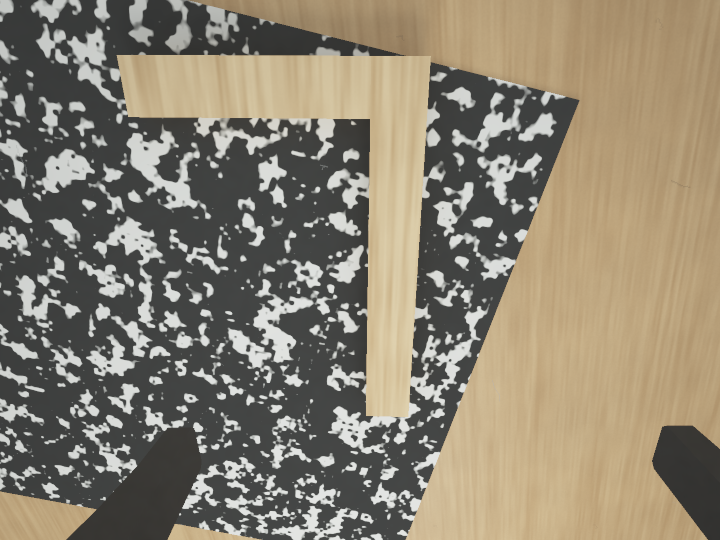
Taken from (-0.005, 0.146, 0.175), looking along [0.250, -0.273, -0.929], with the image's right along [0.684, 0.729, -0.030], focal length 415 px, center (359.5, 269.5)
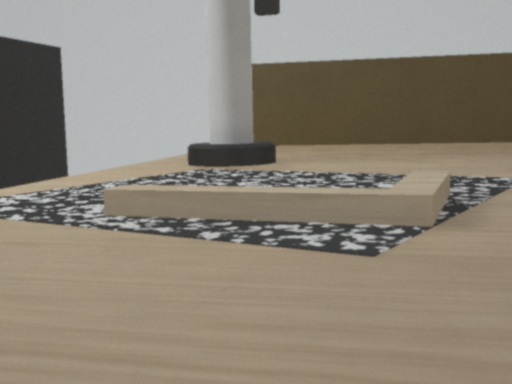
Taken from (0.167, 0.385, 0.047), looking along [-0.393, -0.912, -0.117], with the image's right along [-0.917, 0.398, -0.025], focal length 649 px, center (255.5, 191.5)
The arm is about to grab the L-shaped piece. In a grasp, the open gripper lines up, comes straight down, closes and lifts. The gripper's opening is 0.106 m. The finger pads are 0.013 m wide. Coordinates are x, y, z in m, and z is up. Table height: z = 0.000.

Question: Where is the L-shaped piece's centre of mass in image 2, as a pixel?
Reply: (323, 198)
